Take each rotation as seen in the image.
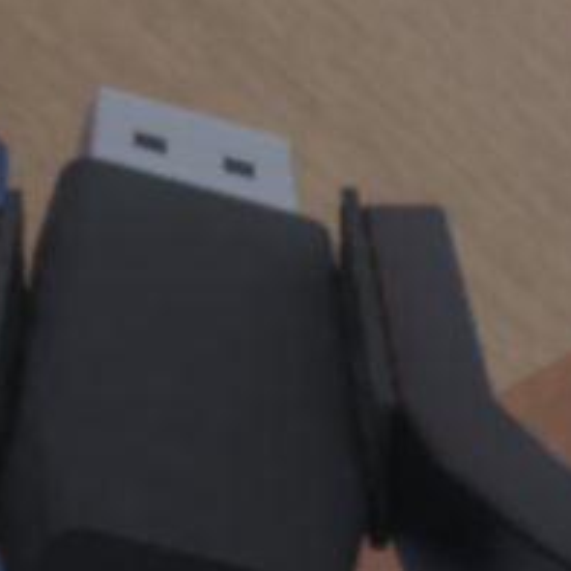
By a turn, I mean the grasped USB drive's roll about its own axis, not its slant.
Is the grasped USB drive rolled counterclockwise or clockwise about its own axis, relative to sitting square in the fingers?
clockwise
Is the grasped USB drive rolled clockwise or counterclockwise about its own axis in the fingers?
clockwise
